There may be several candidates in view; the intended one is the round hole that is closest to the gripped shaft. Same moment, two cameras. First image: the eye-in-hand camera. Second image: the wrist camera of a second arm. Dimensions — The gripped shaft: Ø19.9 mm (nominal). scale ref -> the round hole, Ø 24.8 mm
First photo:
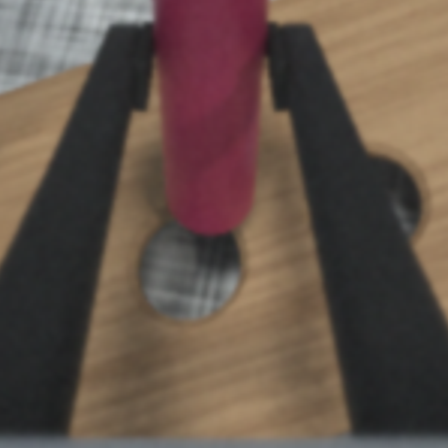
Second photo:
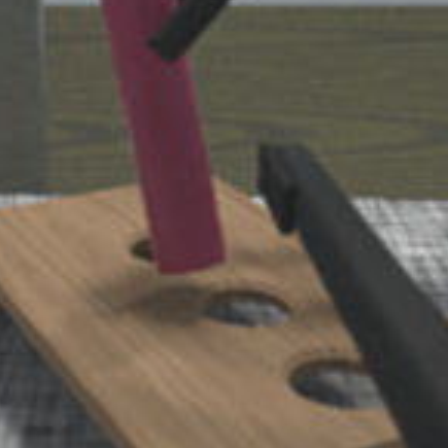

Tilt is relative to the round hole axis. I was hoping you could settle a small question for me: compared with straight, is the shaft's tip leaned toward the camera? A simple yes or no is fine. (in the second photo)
Yes
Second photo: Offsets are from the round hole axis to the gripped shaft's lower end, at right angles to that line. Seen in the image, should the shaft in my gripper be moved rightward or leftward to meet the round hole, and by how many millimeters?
Rightward, 14.5 mm
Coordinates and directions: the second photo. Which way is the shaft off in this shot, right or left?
It's off to the left.
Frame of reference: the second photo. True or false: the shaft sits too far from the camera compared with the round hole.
True
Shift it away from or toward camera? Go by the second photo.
Toward
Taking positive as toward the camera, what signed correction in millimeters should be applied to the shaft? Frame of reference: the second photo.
+3.7 mm
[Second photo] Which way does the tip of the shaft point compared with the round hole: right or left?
Right
